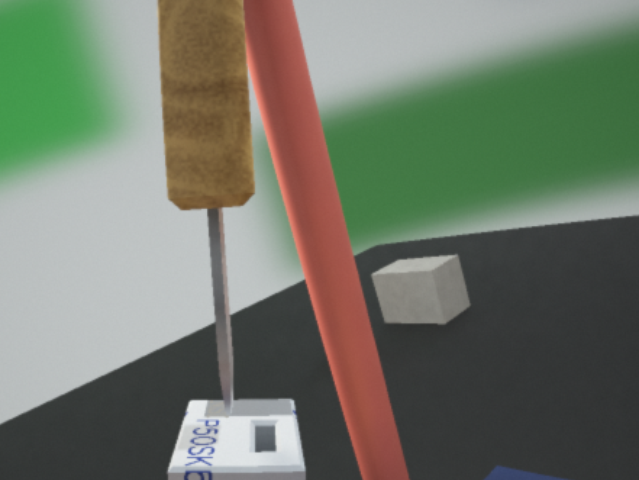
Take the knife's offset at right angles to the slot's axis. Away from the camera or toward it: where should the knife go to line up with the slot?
Toward it

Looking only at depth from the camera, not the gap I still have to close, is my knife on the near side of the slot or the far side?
It's on the far side.

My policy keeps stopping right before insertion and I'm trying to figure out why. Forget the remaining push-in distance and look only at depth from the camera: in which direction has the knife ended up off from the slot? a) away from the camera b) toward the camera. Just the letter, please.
a

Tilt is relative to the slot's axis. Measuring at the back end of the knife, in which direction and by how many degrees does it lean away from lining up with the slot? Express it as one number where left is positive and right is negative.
+2°

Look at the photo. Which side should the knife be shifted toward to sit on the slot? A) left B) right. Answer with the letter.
B

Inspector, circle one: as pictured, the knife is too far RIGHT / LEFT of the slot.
Left

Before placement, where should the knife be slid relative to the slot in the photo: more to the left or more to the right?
It should be slid more to the right.
